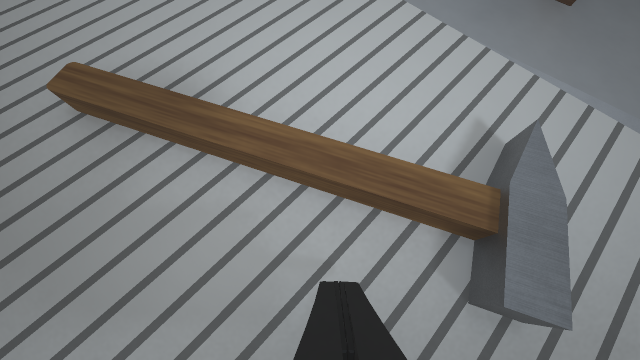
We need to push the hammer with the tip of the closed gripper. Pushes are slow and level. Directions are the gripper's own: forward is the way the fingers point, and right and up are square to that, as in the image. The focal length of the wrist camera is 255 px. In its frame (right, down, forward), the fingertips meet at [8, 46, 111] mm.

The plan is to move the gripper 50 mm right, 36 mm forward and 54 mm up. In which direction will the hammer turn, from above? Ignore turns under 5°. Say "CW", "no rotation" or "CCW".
CW
